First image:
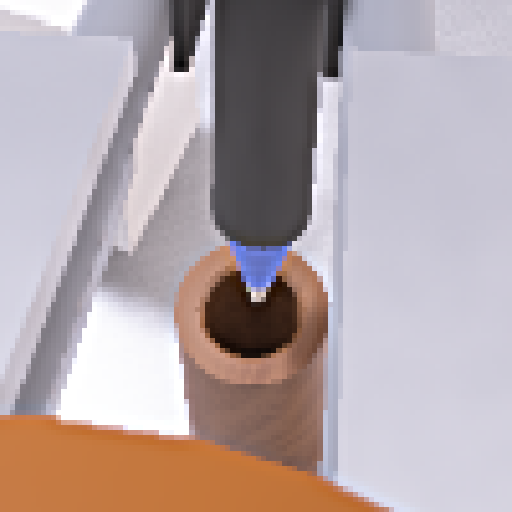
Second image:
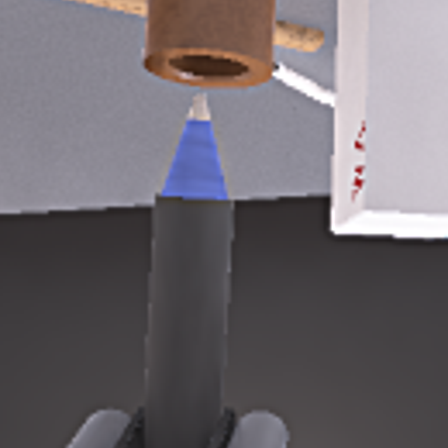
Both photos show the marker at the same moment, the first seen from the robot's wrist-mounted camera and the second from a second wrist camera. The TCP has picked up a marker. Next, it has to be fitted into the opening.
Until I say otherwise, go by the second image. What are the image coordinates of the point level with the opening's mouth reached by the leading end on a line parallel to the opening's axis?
[201, 67]
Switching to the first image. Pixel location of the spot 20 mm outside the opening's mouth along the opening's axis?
[248, 239]
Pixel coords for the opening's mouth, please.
[252, 309]
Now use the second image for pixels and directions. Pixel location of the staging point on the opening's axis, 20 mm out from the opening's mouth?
[203, 171]
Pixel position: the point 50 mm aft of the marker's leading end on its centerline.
[186, 356]
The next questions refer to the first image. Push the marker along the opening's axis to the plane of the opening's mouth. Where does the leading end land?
[258, 317]
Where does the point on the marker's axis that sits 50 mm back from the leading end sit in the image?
[267, 49]
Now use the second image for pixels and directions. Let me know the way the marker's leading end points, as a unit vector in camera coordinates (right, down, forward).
[0.06, -1.00, -0.01]
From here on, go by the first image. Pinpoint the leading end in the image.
[257, 299]
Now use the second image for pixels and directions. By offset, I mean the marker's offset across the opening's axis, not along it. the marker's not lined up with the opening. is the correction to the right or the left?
to the right
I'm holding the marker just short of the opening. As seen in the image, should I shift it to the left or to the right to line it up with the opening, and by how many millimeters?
To the right, 1.3 mm
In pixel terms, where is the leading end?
[200, 94]
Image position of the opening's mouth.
[208, 69]
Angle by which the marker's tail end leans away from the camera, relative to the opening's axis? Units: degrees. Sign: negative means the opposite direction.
10.2
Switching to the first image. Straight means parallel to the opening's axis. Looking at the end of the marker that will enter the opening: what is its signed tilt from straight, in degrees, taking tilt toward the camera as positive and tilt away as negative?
9.7°
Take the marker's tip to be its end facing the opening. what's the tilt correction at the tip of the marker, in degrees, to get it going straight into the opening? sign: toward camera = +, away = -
-9.7°
